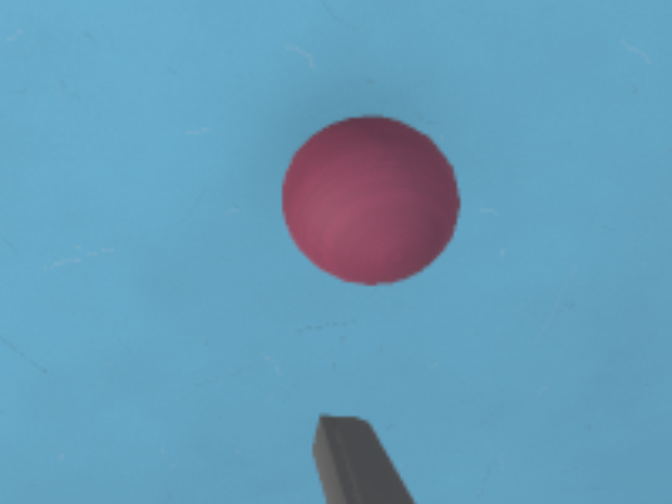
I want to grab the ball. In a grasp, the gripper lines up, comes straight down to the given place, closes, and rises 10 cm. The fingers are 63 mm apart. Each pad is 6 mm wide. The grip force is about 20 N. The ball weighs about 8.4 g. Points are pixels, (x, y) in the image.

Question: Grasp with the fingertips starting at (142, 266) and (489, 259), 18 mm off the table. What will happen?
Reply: A finger catches its edge, and pushes it aside.
